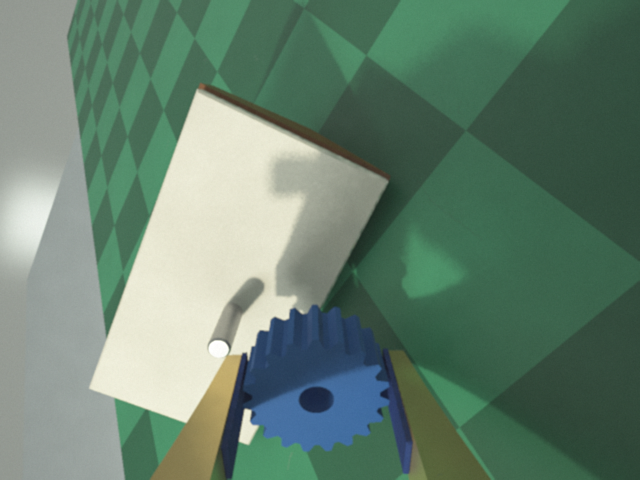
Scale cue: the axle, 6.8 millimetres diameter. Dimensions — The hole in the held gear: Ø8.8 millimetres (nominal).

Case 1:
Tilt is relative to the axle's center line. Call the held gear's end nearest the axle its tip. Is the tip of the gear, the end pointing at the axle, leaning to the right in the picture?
No

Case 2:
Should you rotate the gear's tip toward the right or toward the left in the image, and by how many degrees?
Toward the right, 2°

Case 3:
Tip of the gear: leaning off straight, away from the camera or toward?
Toward
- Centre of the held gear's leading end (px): (315, 359)
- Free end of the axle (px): (218, 349)
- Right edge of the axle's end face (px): (228, 350)
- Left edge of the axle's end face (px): (209, 347)
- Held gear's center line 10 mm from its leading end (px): (316, 386)
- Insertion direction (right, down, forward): [-0.02, -0.31, 0.95]
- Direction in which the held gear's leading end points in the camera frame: [-0.02, -0.41, 0.91]
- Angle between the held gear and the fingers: 0°
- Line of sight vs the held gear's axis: 40°
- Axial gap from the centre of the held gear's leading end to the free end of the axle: 3 mm
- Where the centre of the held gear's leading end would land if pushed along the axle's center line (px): (315, 353)
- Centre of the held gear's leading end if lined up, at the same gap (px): (216, 355)
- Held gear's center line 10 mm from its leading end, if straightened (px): (315, 382)
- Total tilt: 6°
